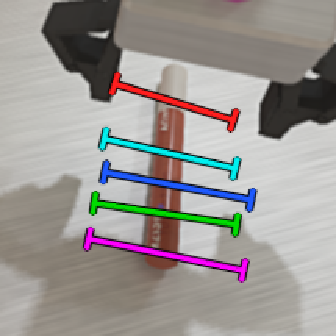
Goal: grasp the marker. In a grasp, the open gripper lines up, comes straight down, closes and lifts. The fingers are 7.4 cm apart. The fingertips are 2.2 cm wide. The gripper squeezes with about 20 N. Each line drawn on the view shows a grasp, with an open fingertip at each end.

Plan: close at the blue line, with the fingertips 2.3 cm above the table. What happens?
The fingers miss it, and close on air.
